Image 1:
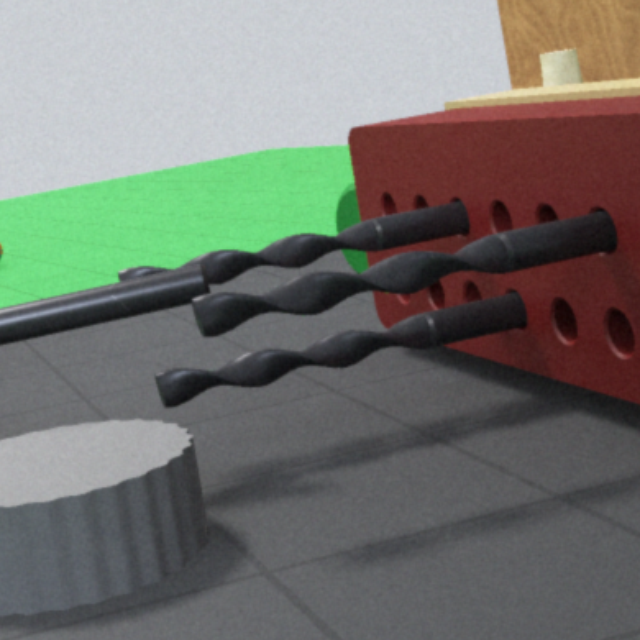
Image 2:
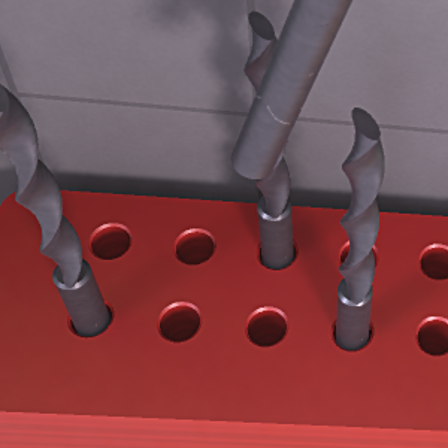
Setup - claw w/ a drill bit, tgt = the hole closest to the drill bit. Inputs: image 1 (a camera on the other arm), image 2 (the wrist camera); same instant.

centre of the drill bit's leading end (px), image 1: (207, 281)
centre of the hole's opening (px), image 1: (500, 222)
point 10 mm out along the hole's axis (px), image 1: (436, 235)
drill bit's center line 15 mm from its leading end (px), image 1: (97, 305)
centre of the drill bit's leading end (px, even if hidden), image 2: (251, 163)
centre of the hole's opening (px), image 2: (266, 326)
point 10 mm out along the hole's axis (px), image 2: (263, 296)
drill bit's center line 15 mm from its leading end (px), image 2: (287, 80)
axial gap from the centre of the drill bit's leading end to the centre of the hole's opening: 43 mm
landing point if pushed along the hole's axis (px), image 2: (268, 327)
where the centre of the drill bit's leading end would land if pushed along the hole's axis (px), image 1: (499, 220)

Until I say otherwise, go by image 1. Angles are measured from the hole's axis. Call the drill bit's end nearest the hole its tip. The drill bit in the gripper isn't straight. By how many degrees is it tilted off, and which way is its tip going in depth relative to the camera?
17°, tip toward the camera

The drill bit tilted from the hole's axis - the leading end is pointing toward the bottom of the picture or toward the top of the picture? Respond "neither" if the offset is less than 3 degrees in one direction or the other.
neither
